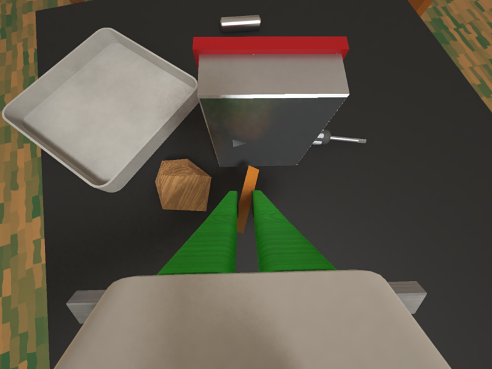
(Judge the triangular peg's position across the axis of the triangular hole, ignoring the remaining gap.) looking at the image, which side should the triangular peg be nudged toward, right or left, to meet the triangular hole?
left

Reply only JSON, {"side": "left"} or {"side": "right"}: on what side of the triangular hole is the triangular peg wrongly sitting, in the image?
{"side": "right"}

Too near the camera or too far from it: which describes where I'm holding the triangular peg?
Too far from it.

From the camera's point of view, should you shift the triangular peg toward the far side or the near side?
The near side

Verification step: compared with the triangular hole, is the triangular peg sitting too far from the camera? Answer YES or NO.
YES

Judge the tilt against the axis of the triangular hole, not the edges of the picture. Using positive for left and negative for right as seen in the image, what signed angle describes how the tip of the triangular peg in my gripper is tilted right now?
-16°
